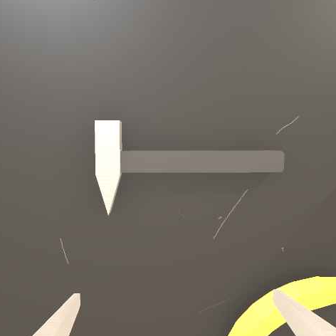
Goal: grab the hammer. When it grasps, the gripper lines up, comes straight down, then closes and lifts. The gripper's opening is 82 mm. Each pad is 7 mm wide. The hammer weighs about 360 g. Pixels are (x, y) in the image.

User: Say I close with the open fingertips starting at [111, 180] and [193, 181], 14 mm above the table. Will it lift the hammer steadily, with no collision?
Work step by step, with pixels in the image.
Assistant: Way in: a finger hits the hammer at [109, 178].
Answer: No.
